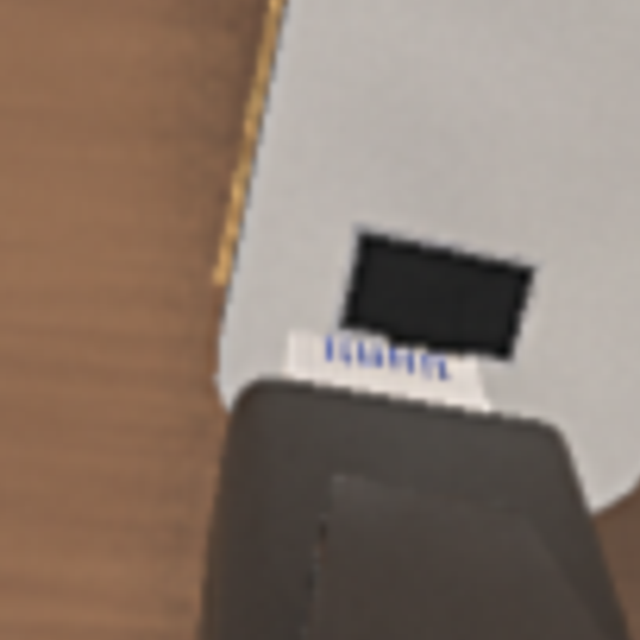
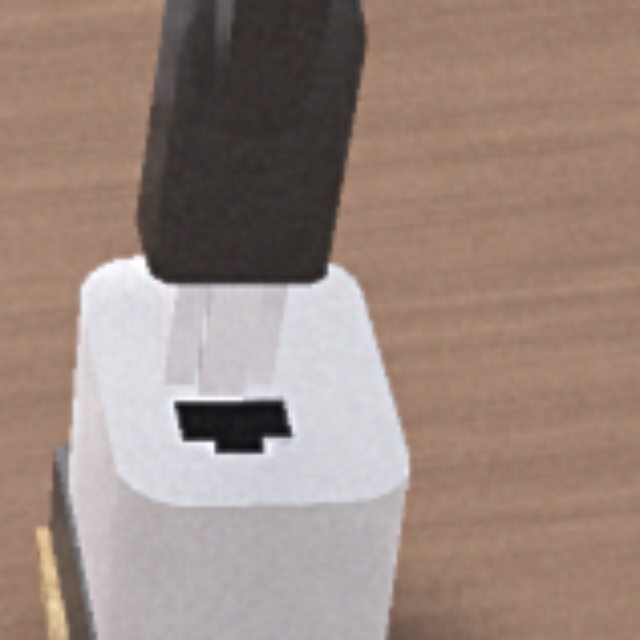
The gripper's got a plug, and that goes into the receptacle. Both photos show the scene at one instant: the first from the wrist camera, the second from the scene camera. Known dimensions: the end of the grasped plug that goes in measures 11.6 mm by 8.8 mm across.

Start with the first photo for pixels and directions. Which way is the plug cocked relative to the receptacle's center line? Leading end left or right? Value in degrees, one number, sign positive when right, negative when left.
-2.3
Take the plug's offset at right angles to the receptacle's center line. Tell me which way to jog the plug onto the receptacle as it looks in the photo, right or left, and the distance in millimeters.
Right, 4 millimeters
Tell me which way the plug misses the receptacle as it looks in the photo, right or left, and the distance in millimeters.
Left, 4 millimeters
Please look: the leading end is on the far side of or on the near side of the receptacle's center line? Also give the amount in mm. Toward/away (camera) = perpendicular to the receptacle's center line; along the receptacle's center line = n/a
2 mm to the far side
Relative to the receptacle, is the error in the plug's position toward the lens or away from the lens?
Away from the lens
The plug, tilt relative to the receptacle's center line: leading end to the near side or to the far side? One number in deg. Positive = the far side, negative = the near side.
-1.0
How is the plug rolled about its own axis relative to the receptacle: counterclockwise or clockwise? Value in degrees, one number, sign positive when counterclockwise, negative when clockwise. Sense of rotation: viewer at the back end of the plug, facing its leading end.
0.9
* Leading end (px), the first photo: [373, 393]
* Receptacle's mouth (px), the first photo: [437, 297]
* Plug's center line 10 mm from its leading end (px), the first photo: [381, 463]
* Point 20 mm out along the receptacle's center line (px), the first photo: [449, 416]
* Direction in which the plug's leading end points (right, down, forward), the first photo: [-0.04, -0.43, 0.90]
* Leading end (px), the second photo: [212, 366]
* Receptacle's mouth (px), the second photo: [233, 420]
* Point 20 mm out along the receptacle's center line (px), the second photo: [249, 268]
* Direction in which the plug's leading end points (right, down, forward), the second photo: [-0.06, 0.77, 0.64]
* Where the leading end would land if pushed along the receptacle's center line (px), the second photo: [204, 442]
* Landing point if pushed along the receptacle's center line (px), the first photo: [373, 335]
